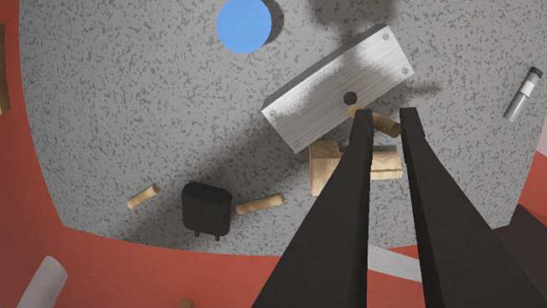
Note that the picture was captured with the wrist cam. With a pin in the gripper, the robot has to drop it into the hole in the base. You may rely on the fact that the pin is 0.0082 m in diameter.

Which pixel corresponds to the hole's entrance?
[350, 99]

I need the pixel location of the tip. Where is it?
[353, 110]

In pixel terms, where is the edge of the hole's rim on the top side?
[350, 92]

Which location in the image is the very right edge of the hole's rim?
[357, 98]

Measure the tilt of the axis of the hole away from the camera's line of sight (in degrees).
20°

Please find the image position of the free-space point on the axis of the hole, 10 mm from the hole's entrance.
[353, 103]

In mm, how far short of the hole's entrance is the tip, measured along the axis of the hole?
8.6 mm

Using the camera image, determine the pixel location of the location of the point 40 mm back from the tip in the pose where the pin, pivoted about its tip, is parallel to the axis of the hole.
[368, 136]

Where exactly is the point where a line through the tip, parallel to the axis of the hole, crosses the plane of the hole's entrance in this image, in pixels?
[350, 106]

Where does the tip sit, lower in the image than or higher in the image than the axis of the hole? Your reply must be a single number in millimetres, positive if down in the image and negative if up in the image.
+5.1

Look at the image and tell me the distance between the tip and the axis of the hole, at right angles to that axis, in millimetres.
5.1 mm
